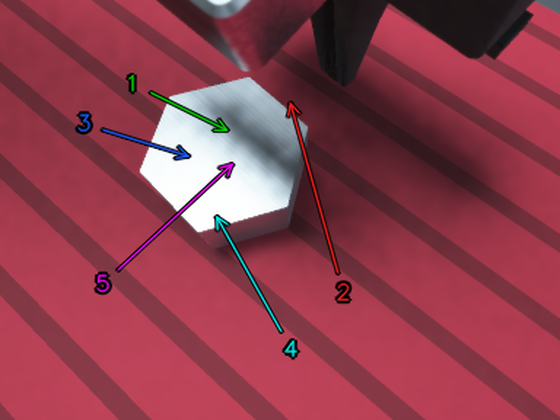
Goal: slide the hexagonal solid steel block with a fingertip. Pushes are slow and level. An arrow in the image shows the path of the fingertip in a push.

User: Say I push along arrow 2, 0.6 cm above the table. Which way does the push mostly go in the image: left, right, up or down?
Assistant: up

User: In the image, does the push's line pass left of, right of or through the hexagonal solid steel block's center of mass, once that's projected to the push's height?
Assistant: Right of it

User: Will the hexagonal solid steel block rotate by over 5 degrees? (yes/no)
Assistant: yes
